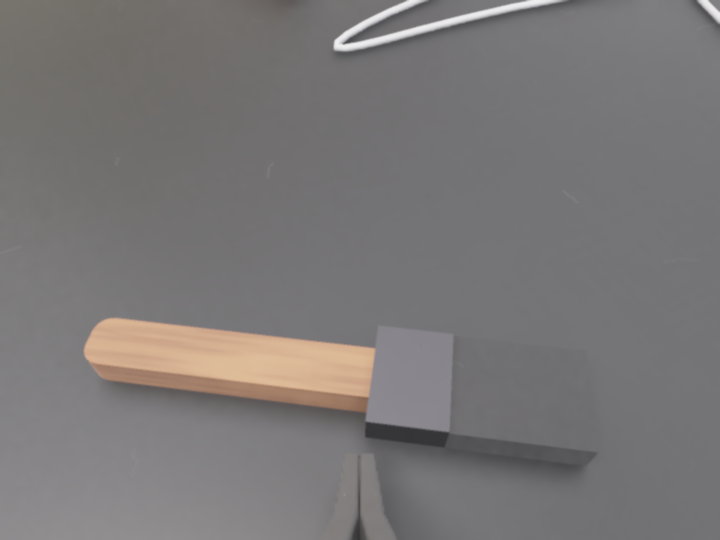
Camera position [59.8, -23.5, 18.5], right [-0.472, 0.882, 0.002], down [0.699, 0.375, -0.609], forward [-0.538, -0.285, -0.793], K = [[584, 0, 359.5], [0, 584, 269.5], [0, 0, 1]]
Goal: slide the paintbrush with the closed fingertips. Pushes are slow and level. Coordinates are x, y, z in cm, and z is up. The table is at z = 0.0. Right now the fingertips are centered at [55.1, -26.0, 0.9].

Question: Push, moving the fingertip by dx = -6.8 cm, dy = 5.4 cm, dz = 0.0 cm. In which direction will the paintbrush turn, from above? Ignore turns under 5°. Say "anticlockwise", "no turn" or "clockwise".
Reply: anticlockwise

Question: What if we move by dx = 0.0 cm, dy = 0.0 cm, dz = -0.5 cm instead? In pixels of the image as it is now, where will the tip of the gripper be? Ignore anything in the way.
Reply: [359, 495]

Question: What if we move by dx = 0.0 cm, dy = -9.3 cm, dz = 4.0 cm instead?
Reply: [72, 289]

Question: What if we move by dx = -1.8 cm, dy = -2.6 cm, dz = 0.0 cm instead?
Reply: [315, 400]

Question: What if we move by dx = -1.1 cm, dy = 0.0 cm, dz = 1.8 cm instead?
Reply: [378, 434]
